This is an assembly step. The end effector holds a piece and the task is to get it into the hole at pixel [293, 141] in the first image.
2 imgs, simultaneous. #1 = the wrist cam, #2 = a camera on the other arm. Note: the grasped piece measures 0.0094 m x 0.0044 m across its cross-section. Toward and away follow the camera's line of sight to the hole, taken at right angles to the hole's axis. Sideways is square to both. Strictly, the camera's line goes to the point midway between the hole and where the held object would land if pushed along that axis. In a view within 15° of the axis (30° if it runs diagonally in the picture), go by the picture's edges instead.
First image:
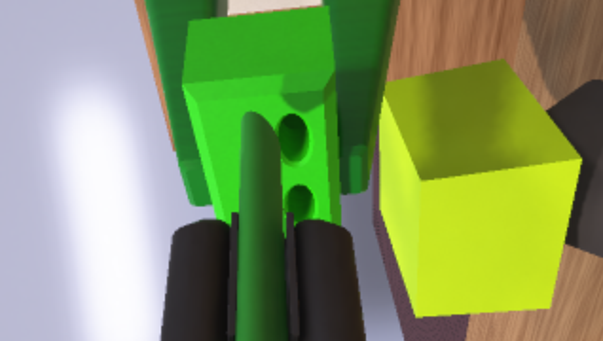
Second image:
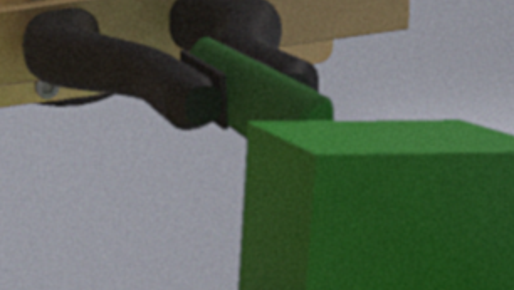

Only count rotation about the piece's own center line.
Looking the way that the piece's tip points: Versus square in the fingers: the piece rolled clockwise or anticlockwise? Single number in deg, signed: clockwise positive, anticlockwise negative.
-22
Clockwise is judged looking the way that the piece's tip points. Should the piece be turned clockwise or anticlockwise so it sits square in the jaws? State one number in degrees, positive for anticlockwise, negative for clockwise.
-22
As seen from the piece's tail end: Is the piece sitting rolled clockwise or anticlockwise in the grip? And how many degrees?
anticlockwise, 22 degrees
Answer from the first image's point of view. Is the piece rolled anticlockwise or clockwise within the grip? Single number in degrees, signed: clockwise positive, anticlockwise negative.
-22
